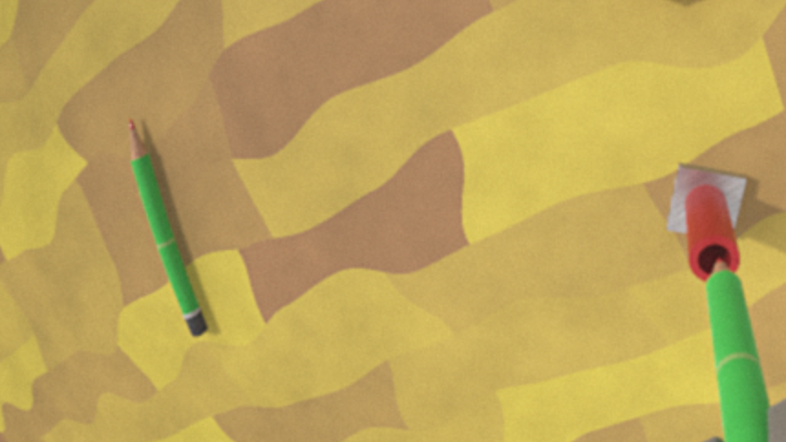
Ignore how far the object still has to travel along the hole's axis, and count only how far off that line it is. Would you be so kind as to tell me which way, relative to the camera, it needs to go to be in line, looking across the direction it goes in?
Away from the camera
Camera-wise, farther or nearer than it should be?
Nearer
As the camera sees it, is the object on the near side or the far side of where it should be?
the near side
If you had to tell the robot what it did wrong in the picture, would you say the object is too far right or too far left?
I'd say it's too far right.
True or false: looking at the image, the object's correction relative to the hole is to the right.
False
